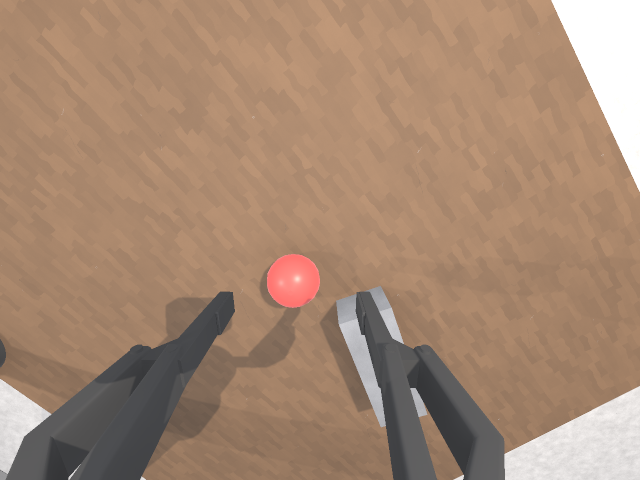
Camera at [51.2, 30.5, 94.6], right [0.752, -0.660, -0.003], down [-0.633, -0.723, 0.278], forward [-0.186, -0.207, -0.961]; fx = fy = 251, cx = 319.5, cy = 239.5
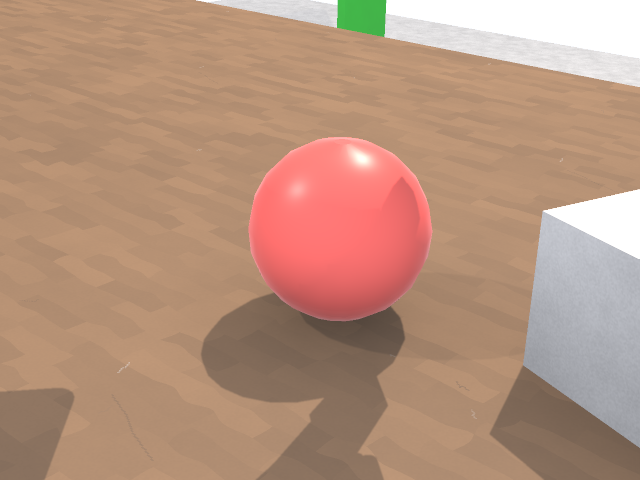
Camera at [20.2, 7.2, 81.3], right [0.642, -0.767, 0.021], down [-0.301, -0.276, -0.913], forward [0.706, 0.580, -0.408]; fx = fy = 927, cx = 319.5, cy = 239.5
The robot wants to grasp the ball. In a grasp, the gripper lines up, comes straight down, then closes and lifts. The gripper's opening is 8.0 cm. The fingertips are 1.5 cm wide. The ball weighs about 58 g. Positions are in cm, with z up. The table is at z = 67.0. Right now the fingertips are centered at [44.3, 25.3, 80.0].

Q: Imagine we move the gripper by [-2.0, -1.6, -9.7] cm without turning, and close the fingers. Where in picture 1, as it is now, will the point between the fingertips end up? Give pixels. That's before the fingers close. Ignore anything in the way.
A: [300, 275]

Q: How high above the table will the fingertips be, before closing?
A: 3.3 cm

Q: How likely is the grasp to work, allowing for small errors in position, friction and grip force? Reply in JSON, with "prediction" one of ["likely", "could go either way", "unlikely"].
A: {"prediction": "likely"}
